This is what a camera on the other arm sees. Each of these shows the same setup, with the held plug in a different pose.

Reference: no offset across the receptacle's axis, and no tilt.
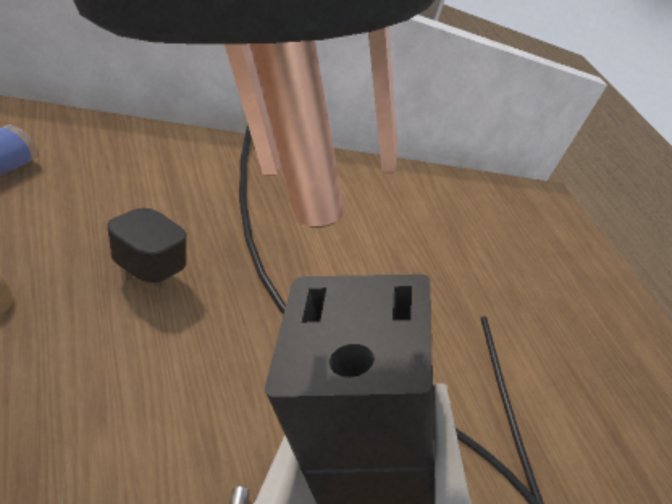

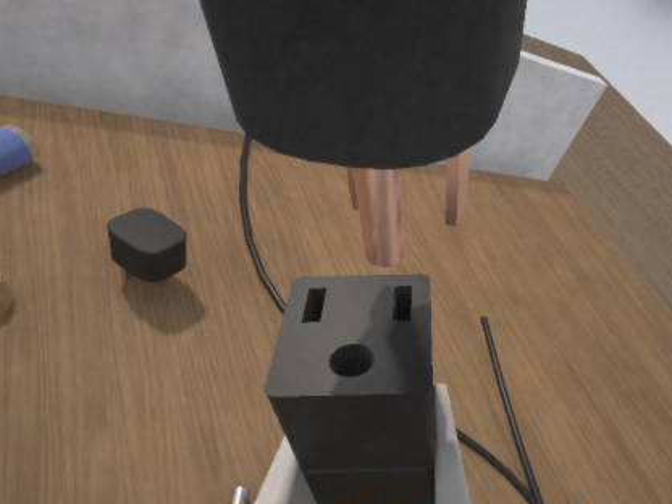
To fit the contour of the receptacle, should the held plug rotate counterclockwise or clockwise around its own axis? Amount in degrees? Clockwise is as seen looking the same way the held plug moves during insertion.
16° counterclockwise
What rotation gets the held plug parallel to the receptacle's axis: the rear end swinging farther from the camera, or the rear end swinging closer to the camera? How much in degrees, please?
3° farther
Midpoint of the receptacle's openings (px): (355, 328)
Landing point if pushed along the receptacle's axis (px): (404, 295)

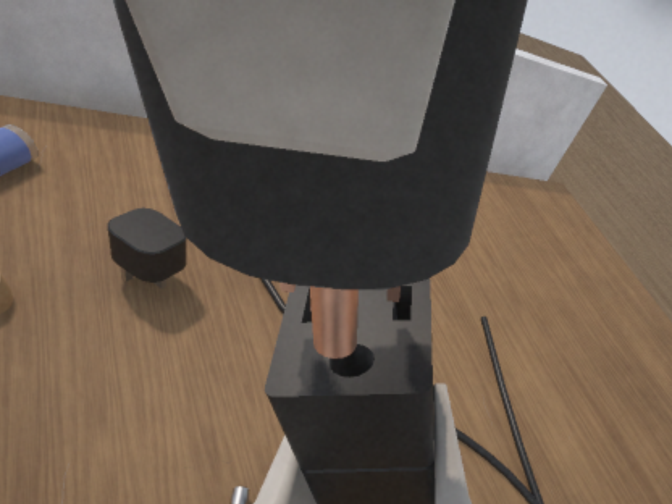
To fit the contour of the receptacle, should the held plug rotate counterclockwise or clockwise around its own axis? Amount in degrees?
1° clockwise
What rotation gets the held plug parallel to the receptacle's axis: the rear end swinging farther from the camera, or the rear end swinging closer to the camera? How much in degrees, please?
3° farther
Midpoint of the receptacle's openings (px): (355, 328)
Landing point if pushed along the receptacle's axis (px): (348, 351)

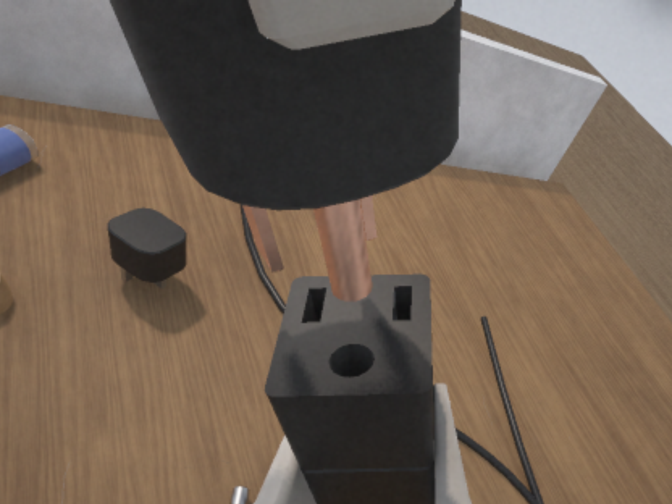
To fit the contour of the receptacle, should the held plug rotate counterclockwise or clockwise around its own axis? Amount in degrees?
29° clockwise
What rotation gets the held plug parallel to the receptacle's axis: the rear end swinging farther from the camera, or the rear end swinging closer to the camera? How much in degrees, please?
0°
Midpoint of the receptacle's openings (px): (355, 328)
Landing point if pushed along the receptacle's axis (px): (345, 320)

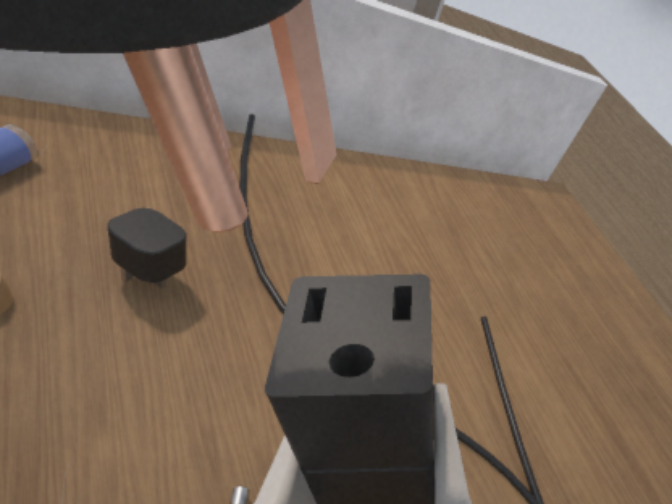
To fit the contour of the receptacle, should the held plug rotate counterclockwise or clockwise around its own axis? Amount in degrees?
11° counterclockwise
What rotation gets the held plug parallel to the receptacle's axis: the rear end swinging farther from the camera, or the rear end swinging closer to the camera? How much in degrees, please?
0°
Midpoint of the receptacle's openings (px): (355, 328)
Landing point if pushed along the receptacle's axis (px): (295, 330)

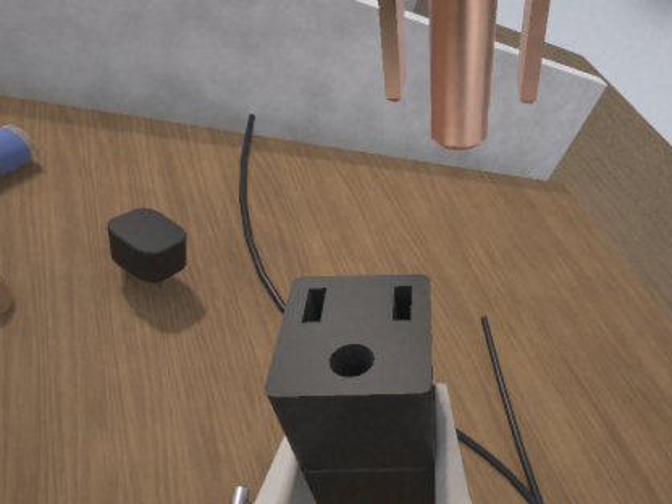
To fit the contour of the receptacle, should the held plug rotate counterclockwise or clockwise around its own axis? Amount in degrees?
4° counterclockwise
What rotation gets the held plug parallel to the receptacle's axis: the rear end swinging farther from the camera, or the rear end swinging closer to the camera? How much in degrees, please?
1° closer
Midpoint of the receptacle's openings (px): (355, 328)
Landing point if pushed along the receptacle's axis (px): (454, 330)

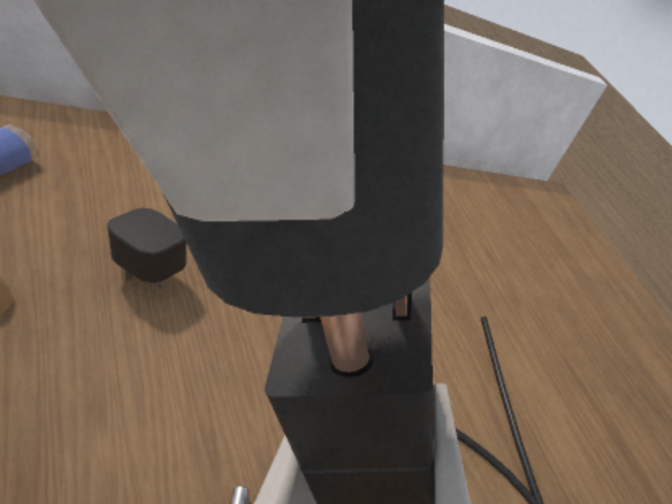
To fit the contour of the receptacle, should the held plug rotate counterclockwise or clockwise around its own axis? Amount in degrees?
0°
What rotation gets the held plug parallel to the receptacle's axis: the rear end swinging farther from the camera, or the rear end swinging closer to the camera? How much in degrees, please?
0°
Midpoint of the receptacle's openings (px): (355, 328)
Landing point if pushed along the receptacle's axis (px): (355, 329)

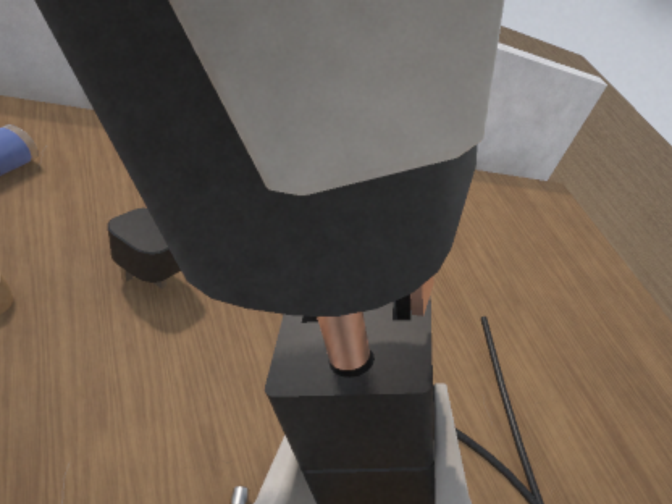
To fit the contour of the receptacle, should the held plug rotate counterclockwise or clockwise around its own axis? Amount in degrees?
13° counterclockwise
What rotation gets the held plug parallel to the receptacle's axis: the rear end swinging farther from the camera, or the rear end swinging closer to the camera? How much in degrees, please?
2° farther
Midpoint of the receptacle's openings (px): (355, 328)
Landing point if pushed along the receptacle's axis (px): (369, 350)
